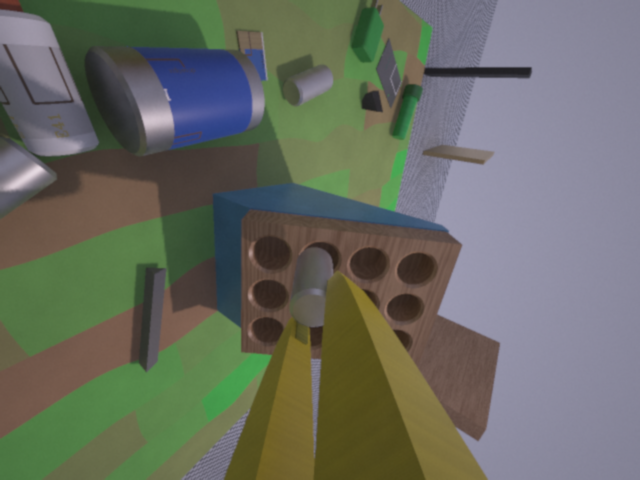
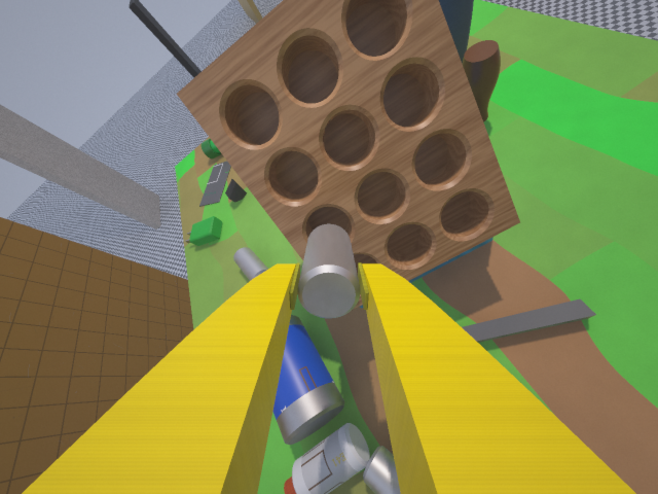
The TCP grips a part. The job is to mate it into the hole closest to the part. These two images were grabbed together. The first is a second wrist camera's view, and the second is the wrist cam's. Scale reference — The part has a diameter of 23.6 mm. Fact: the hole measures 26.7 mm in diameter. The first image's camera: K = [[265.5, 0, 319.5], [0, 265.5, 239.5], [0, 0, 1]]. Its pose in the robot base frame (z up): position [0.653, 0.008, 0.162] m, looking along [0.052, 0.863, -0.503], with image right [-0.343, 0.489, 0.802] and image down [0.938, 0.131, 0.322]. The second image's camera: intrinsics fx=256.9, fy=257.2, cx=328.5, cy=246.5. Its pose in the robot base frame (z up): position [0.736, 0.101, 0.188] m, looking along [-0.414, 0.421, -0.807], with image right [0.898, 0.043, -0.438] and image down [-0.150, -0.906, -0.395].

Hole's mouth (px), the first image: (320, 260)
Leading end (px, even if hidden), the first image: (314, 262)
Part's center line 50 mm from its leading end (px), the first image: (312, 309)
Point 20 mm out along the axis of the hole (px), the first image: (320, 274)
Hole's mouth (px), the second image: (328, 230)
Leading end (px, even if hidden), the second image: (328, 243)
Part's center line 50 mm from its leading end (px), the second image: (328, 293)
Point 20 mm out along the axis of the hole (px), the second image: (328, 243)
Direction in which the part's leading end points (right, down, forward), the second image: [0.00, -0.39, 0.92]
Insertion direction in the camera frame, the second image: [0.00, -0.39, 0.92]
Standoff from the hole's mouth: 8.3 mm
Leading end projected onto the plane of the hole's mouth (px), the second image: (328, 237)
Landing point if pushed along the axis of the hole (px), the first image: (314, 256)
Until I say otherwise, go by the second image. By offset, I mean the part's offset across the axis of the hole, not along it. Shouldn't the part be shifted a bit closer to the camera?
Yes
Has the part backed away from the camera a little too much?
Yes
